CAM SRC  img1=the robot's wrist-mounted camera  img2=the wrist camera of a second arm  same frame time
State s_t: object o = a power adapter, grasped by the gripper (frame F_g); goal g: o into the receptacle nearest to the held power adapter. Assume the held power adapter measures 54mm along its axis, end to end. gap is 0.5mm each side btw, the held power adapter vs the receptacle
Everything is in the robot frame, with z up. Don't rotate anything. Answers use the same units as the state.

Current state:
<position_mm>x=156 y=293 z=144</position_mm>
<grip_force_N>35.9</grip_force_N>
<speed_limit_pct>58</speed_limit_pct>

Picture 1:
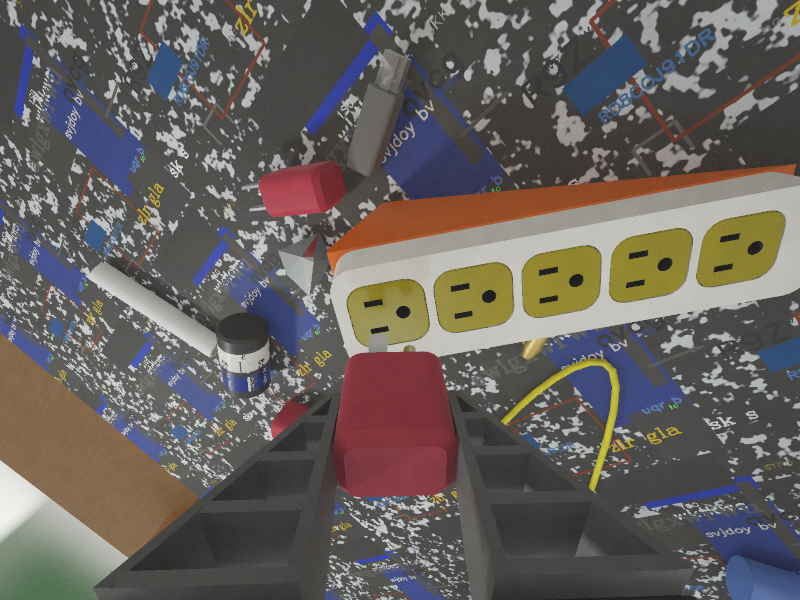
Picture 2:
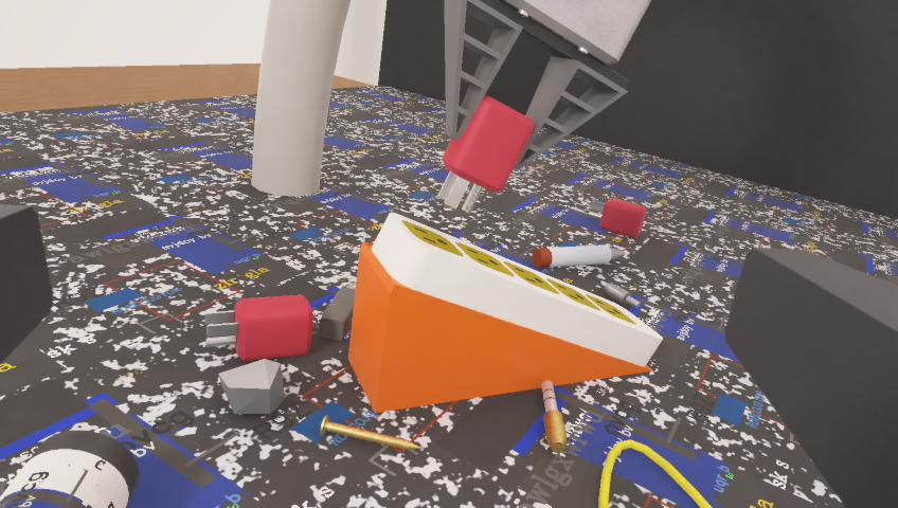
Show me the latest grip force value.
35.9 N
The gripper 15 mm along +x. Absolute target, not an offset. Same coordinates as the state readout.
x=171 y=293 z=144
